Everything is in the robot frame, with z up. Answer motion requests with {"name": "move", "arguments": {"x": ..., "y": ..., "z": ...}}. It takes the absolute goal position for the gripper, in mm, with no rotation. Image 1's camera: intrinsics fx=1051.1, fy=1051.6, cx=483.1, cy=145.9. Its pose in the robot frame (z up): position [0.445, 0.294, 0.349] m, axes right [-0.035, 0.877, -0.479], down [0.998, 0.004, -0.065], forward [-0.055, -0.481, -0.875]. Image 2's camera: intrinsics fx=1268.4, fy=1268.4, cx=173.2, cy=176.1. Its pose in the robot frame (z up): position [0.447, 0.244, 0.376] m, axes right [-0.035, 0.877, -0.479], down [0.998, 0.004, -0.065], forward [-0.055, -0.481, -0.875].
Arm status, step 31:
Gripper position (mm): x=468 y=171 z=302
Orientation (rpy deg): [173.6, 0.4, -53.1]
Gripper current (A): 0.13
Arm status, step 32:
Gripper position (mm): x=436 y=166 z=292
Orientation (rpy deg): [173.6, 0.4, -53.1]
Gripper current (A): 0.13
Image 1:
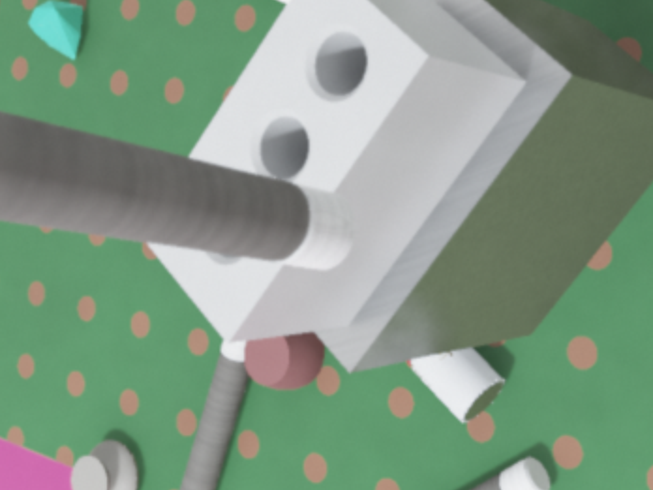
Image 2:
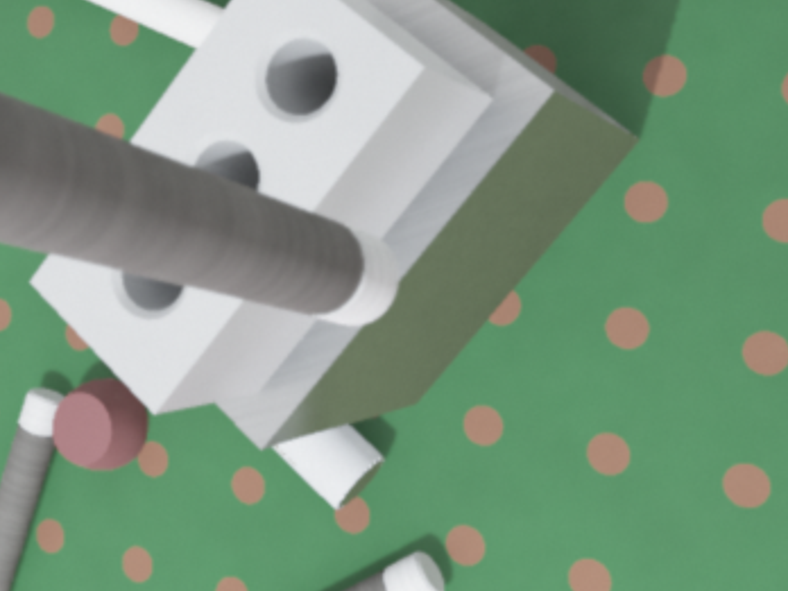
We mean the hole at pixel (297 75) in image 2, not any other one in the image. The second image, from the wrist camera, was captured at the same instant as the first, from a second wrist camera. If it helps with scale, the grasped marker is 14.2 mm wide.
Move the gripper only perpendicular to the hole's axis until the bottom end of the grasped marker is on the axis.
{"name": "move", "arguments": {"x": 399, "y": 141, "z": 292}}
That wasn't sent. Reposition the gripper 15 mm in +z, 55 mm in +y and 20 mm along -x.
{"name": "move", "arguments": {"x": 416, "y": 221, "z": 307}}
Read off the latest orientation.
[173.6, 0.4, -53.1]
